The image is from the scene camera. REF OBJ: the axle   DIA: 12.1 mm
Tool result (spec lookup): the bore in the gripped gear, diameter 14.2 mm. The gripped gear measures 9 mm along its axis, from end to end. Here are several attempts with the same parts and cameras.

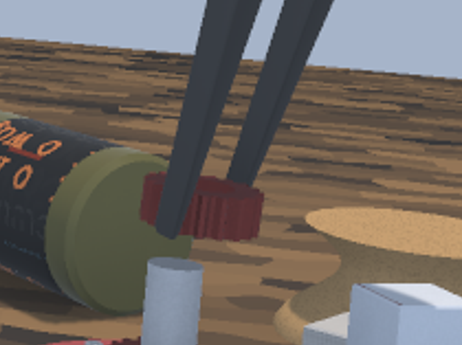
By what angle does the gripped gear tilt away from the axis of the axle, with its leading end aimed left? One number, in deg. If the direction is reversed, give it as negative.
2.8
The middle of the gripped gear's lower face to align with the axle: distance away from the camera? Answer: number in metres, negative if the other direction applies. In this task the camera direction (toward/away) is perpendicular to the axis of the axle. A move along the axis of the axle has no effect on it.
-0.0095
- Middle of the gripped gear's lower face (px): (198, 225)

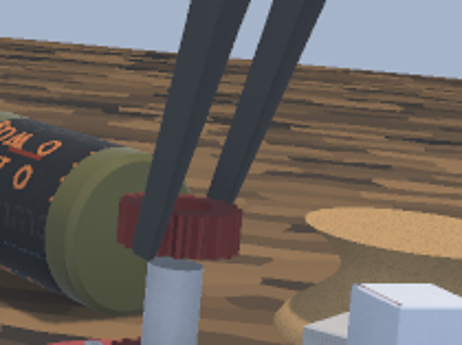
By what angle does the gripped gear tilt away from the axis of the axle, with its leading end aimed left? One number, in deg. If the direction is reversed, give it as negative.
0.0
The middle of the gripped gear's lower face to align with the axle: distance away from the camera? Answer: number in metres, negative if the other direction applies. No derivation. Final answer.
0.0000
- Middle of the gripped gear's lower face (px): (177, 245)

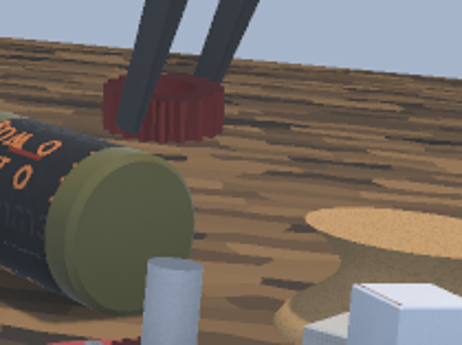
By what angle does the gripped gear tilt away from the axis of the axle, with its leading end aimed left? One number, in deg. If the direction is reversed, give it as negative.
-3.7
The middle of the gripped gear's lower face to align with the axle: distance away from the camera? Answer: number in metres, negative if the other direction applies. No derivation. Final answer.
-0.0069
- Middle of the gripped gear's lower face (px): (162, 126)

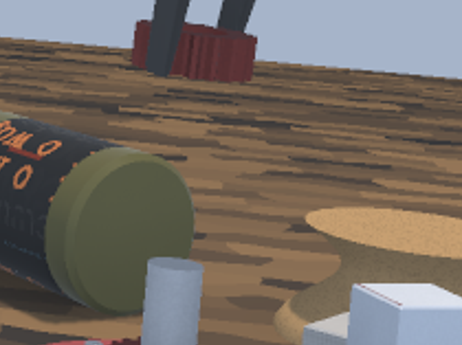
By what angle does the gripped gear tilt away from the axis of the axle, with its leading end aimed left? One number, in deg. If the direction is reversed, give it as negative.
2.4
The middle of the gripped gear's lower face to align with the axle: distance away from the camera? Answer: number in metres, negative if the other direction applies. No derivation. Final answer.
-0.0055
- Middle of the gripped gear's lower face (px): (191, 70)
